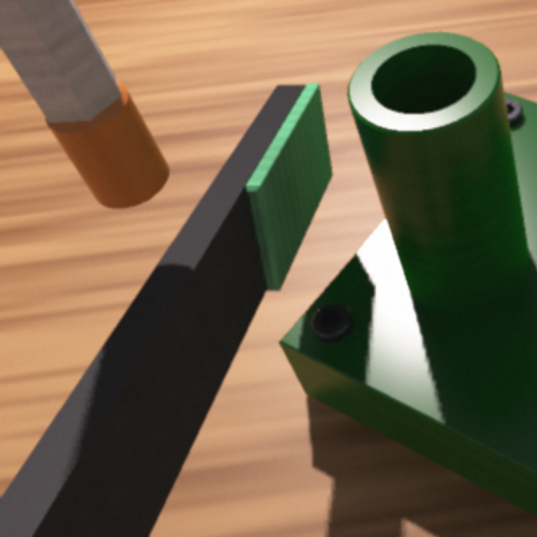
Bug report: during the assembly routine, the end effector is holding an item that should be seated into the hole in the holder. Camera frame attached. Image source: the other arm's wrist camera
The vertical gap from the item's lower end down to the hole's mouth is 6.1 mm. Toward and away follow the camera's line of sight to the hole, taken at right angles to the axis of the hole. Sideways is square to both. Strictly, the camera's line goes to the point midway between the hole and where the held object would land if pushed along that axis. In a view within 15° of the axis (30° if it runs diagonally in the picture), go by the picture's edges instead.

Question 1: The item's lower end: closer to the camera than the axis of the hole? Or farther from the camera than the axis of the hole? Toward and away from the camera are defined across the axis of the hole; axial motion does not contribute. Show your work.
Leading end at (136, 187), hole at (423, 78)
Gap along the axis ≈ 6.1 mm
Pushed straight in, it lands at (159, 226)
Its miss has a component of 49.8 px closer to the camera
Scale that way ≈ 6.04 px/mm
Offset = 49.8 / 6.04 = 8.2 mm
So: closer
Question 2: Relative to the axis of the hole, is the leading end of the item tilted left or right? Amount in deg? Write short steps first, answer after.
Leading end at (136, 187)
20 mm back along its center line: (42, 29)
If it were straight, that would be at (41, 27)
The difference has a component of 0.4 px right
At about 13.33 px/mm, that's 0.4 / 13.33 = 0.0 mm
Its rear end leans asin(0.0 / 20) = 0° that way
So: 0°
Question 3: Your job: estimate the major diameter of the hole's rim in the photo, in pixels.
107
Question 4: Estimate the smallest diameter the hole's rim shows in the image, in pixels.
68
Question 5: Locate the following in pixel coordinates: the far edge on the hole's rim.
(407, 48)
